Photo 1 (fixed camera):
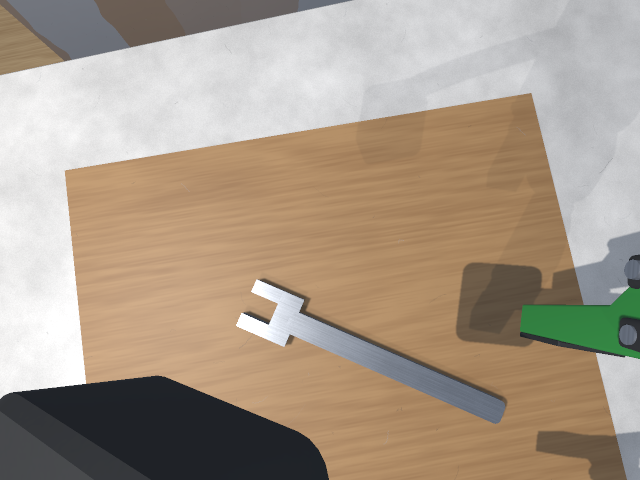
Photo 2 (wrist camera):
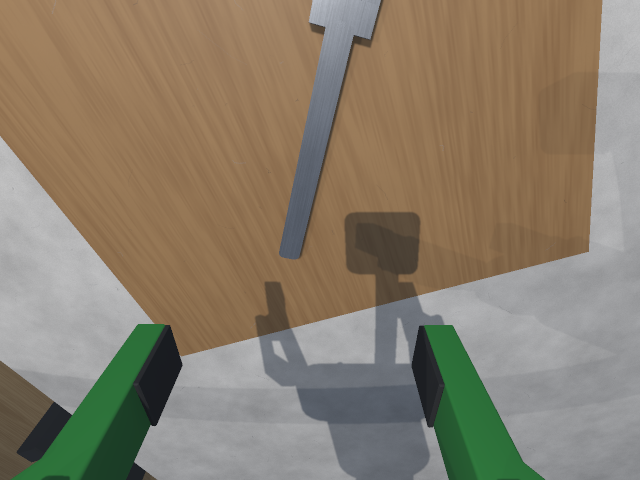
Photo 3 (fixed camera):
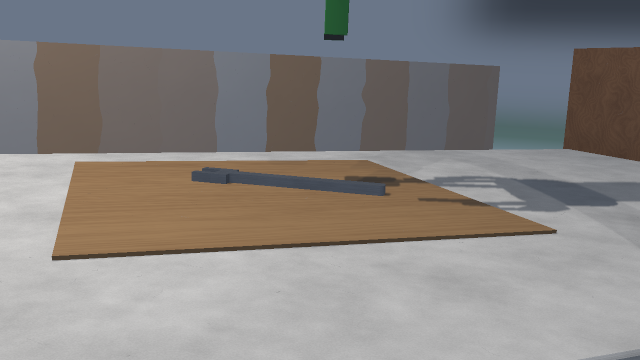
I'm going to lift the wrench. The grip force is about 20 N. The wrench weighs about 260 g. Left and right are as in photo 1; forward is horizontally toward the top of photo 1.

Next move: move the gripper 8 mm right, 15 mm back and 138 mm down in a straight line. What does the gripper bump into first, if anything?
Nothing
